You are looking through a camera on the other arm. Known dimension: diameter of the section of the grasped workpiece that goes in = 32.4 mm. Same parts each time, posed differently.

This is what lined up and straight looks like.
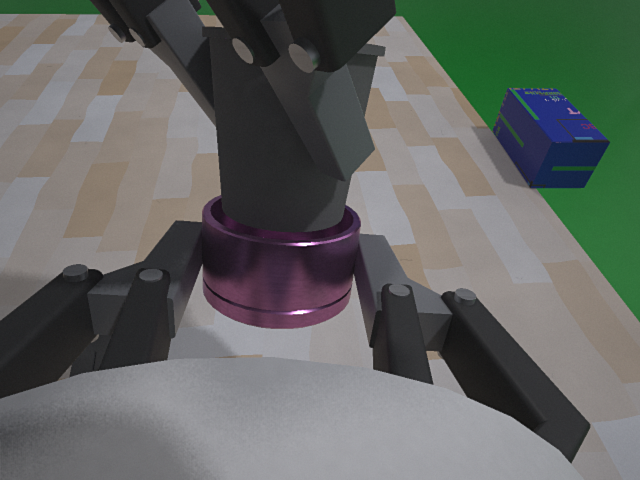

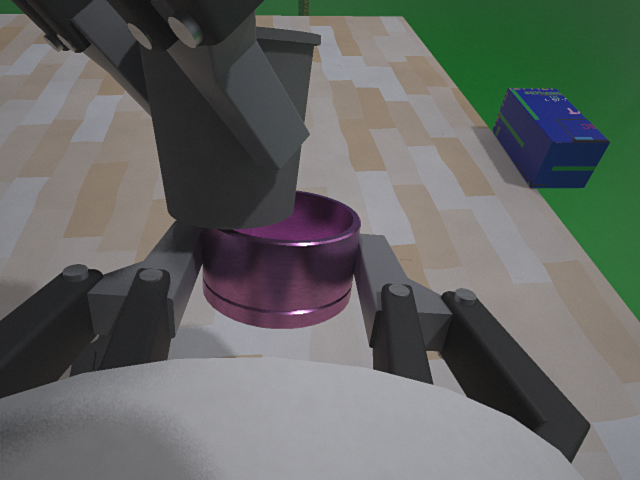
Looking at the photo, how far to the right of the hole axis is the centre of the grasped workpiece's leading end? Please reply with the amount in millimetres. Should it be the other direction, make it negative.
-14
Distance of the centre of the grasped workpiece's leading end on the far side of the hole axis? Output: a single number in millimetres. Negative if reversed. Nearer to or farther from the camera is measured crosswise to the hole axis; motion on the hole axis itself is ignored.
-1
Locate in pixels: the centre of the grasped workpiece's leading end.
(232, 207)

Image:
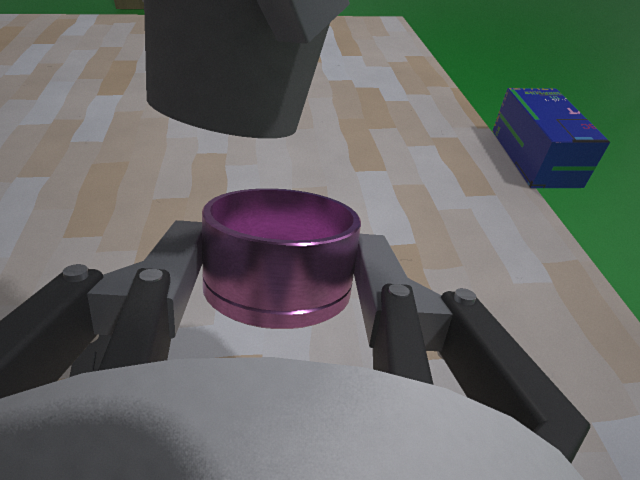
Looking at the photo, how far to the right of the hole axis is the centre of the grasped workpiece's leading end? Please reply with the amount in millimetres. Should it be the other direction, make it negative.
-15
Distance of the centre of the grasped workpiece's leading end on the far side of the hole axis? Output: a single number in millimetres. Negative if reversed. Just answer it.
-10
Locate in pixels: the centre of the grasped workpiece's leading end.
(225, 112)

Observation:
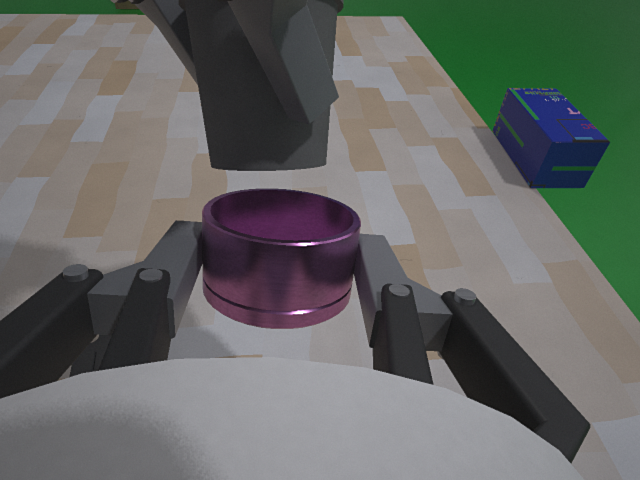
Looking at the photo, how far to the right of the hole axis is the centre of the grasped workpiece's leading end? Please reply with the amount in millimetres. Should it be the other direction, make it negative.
-5
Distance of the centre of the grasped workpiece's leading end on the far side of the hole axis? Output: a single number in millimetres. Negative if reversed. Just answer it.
11
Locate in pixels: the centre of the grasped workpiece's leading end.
(269, 164)

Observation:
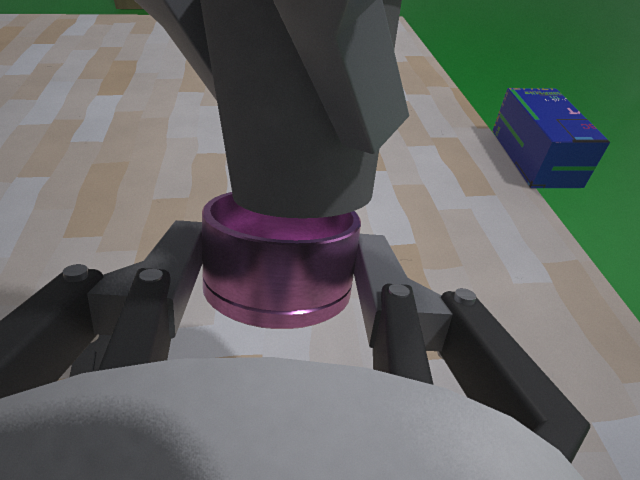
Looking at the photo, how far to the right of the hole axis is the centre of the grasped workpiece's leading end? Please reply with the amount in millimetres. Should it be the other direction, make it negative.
5
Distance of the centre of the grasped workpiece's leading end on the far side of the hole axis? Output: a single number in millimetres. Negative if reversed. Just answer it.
-14
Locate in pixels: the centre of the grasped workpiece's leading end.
(302, 192)

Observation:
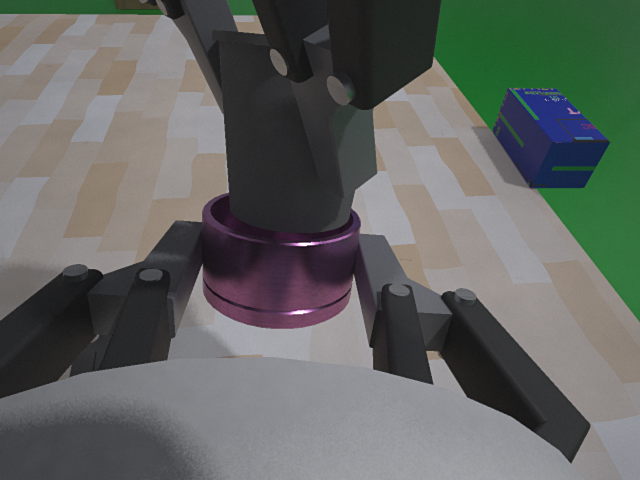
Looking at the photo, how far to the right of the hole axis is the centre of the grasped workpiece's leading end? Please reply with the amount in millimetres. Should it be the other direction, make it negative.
2
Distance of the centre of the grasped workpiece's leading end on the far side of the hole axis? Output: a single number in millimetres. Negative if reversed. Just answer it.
1
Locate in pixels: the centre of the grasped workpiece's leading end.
(290, 210)

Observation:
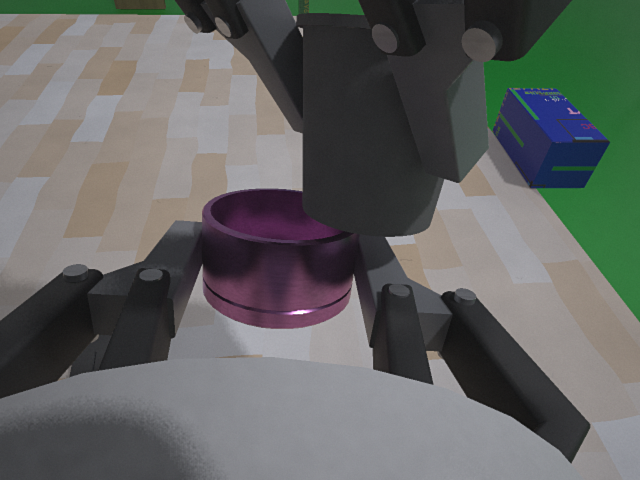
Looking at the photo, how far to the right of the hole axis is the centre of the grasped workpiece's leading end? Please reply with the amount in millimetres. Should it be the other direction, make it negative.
22
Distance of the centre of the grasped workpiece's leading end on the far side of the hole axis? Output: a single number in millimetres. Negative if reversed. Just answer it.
-6
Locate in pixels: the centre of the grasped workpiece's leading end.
(366, 211)

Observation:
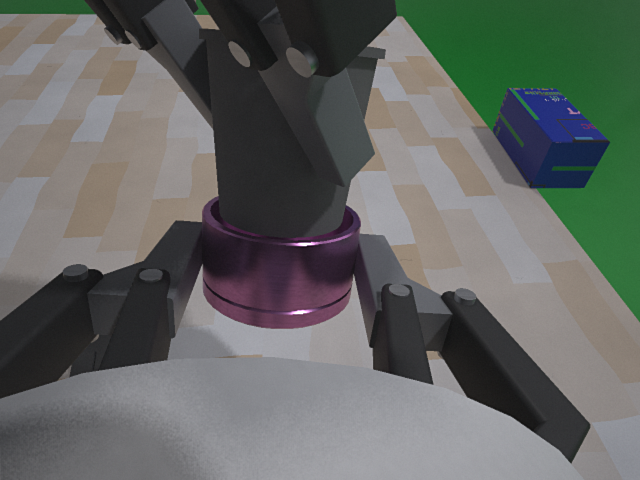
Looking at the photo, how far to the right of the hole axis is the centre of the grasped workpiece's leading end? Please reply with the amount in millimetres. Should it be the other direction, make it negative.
0
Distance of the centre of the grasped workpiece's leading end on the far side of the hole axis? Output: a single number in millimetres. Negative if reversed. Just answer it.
-2
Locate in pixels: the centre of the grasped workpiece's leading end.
(281, 213)
